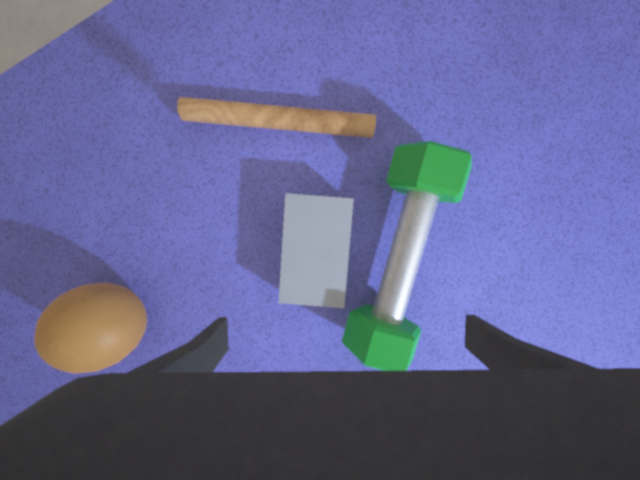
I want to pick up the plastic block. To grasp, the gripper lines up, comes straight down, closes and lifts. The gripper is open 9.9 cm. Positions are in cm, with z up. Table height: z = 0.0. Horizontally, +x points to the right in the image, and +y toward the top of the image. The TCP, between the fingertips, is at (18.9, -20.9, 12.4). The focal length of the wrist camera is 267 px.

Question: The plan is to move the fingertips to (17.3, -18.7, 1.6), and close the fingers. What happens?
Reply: It's held firmly, and lifts cleanly.

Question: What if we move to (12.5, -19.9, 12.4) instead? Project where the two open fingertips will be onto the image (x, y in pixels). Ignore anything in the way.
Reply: (73, 311) and (310, 308)

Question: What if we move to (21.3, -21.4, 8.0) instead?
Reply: (295, 309) and (465, 307)

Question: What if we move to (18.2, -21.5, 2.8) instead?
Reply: (261, 286) and (389, 284)

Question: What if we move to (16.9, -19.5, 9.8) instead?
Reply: (206, 285) and (399, 283)

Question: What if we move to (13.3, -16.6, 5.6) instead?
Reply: (177, 225) and (327, 223)

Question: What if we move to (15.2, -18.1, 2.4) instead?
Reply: (224, 242) and (350, 240)

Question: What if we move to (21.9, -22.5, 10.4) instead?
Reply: (302, 347) and (501, 345)

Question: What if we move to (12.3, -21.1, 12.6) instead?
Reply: (65, 340) and (306, 337)
